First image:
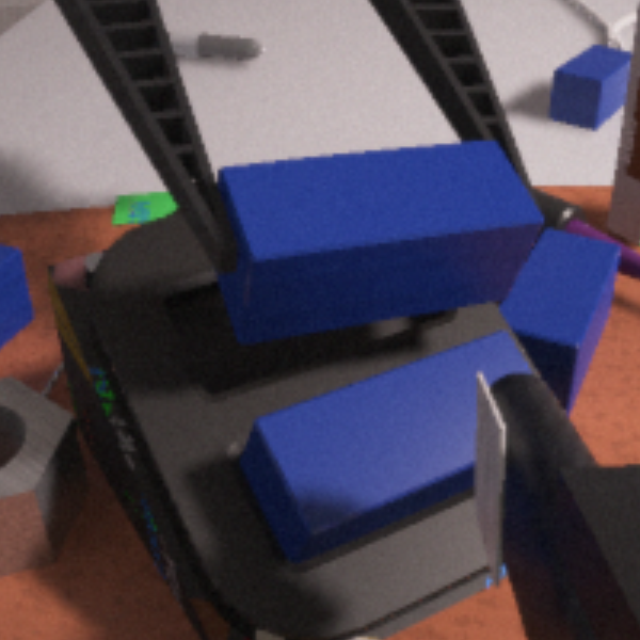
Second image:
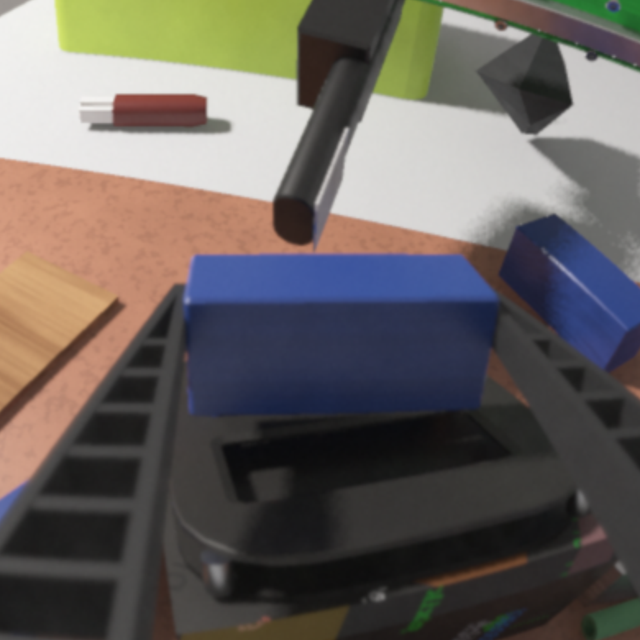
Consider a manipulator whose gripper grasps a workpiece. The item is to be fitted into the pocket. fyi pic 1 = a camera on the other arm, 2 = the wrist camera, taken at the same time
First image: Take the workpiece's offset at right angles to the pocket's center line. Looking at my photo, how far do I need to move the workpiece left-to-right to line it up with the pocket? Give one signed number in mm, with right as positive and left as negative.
-7.0 mm
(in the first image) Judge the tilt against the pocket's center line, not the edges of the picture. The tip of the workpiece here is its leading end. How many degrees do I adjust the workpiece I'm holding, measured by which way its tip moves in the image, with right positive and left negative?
-6°
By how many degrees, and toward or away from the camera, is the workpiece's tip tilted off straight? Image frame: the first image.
4 degrees, toward the camera.
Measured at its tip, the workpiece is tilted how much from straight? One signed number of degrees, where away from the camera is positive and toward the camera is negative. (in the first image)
-4°
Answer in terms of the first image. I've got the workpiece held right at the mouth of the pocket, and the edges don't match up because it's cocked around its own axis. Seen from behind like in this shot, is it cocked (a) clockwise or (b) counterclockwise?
a
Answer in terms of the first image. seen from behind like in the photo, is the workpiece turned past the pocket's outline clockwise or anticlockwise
clockwise
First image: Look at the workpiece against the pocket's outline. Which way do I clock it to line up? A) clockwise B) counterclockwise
B
